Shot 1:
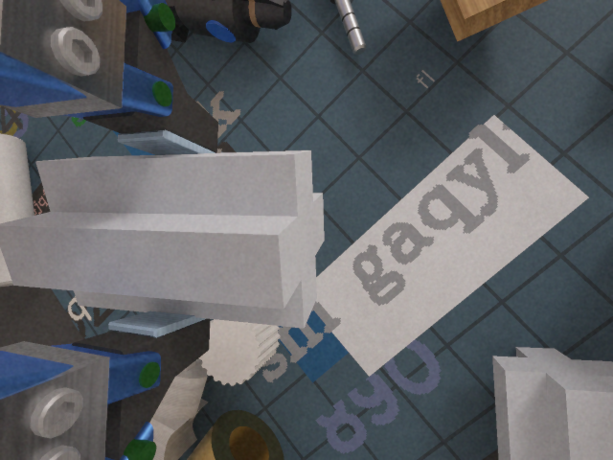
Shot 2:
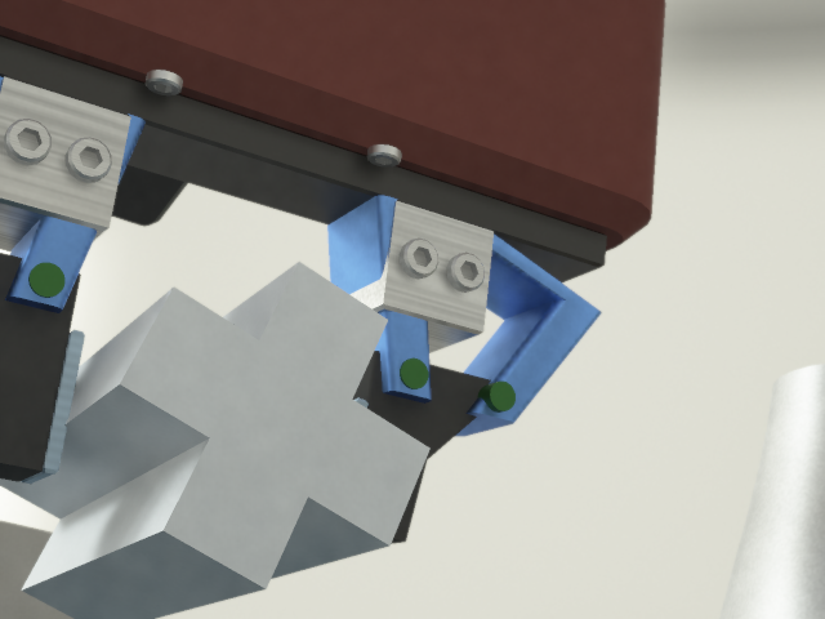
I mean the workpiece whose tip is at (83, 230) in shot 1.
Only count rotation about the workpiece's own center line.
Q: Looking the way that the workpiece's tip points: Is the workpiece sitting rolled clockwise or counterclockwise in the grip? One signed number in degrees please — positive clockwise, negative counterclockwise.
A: -19

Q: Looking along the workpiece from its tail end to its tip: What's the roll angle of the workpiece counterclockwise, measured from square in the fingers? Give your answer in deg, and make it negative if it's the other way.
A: 19

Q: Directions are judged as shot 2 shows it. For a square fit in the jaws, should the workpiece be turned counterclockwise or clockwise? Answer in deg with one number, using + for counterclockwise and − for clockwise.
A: 19
